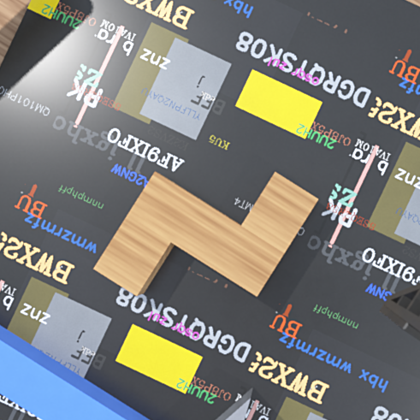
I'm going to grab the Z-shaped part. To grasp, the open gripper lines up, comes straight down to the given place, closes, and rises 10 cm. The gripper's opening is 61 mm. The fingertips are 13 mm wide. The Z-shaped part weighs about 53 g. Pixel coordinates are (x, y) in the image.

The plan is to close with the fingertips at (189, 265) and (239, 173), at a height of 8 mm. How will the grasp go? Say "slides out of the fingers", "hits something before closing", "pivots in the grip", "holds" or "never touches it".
holds
